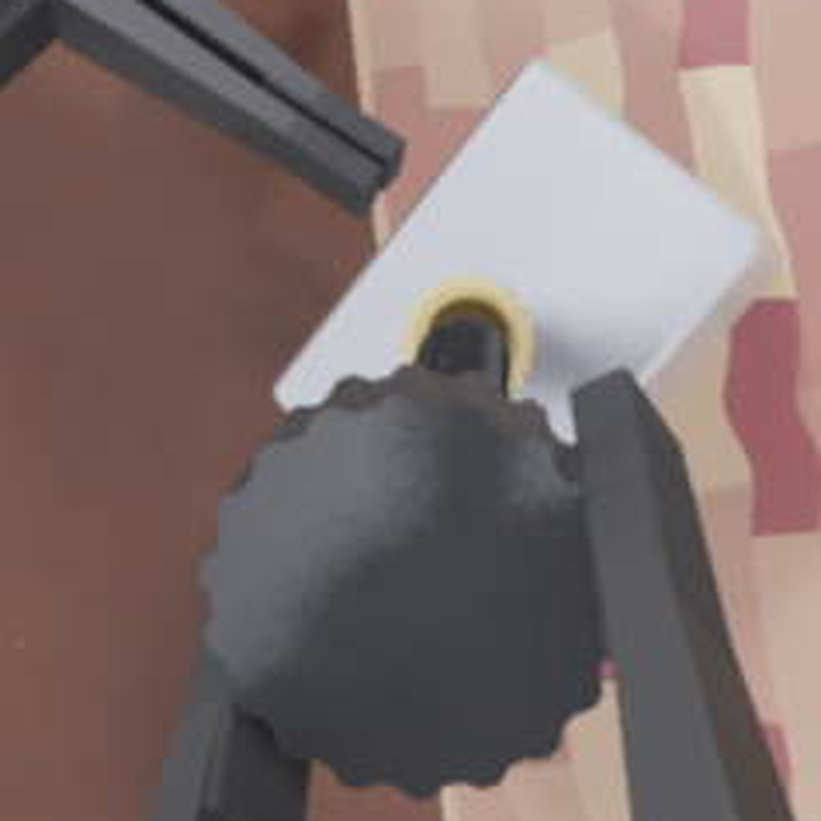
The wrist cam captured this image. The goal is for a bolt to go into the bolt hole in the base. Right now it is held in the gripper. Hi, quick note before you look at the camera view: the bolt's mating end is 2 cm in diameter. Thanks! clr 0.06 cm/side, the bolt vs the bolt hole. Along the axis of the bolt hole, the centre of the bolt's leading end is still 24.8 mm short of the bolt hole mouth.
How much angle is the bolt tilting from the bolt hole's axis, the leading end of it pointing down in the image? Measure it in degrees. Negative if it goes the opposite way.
-13
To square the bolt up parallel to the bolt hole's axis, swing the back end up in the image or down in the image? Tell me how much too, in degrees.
Up, 13°
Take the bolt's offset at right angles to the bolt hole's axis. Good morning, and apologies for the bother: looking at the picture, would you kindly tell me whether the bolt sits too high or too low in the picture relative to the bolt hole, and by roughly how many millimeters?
Too low, by 4.1 mm
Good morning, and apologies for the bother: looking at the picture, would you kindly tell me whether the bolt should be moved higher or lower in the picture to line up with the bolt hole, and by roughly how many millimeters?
Higher, by 4.1 mm
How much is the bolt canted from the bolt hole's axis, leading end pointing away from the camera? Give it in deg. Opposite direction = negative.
14
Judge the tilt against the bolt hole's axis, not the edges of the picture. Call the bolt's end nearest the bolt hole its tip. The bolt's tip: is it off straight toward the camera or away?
Away, by 14°.
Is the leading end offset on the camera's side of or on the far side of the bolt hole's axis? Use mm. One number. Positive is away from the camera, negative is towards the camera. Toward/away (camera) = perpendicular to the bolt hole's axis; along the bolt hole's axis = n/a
-7.6
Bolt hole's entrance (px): (464, 343)
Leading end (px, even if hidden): (463, 362)
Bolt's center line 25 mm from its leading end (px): (455, 395)
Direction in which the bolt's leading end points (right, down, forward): [0.07, -0.16, 0.98]
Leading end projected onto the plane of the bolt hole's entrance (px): (498, 358)
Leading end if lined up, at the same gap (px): (426, 346)
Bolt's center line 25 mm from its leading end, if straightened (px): (419, 368)
